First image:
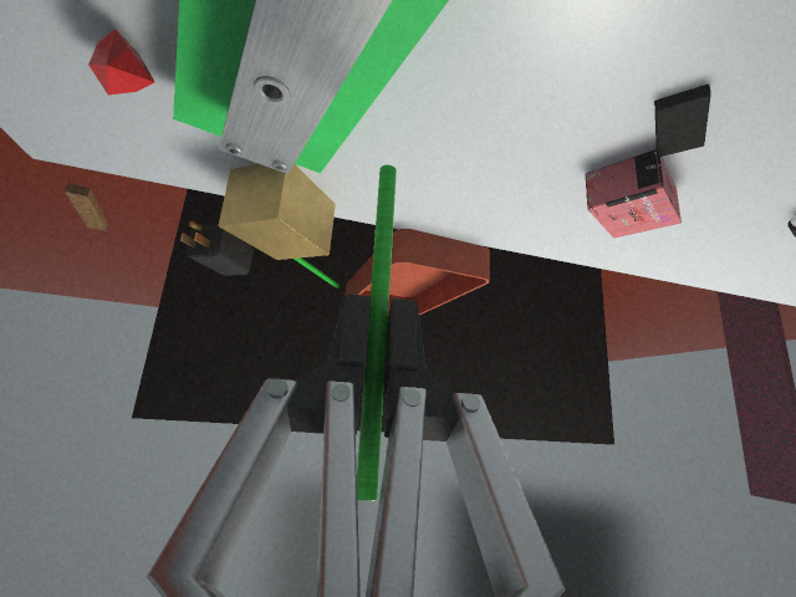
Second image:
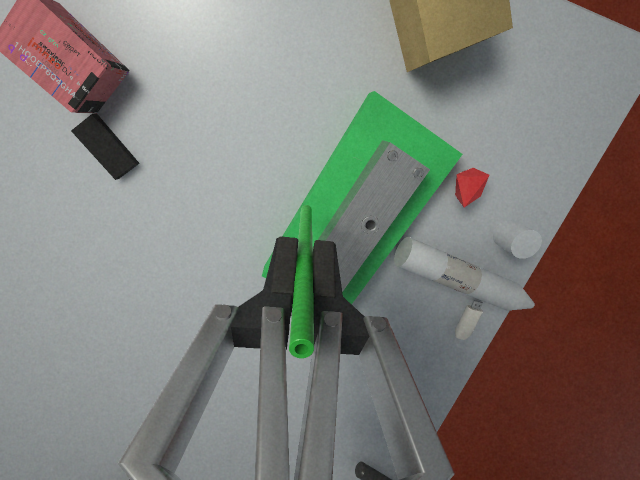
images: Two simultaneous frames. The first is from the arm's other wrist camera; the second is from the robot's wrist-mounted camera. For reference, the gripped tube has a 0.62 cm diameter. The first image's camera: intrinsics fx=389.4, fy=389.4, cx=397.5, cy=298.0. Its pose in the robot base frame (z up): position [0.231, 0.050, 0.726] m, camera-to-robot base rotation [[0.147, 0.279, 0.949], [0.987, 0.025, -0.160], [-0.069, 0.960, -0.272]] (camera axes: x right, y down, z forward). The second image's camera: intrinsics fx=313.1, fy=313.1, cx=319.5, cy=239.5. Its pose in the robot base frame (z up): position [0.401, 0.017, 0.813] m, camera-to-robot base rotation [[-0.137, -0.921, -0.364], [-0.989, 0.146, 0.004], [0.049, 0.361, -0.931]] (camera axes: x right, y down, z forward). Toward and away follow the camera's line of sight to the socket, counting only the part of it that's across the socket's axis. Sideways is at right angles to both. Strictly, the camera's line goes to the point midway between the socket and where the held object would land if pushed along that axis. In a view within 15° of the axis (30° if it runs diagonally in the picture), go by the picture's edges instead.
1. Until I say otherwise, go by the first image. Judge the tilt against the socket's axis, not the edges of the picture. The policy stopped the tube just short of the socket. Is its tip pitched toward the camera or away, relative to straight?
Its tip is pitched away from the camera.

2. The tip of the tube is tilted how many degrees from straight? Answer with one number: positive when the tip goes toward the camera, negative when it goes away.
-3°

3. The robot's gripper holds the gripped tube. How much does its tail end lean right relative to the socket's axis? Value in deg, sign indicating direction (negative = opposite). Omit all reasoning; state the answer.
0

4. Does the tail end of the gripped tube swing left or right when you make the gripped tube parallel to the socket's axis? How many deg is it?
0 deg

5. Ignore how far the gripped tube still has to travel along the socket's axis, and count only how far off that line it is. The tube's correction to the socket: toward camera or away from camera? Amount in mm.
Toward camera, 4 mm.
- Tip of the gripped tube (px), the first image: (388, 170)
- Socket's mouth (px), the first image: (271, 93)
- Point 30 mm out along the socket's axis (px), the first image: (257, 169)
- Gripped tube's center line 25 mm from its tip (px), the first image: (384, 231)
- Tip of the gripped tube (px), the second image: (306, 210)
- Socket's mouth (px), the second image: (370, 225)
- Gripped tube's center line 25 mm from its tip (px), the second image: (305, 226)
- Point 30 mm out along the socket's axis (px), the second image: (381, 242)
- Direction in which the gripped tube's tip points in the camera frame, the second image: [-0.03, -0.40, 0.92]
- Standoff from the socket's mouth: 17 mm
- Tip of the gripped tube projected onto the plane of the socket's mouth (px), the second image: (306, 202)
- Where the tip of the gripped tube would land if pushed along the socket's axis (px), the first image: (391, 130)

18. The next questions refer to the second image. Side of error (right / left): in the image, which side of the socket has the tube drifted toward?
Left

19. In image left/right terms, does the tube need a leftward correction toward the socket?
No
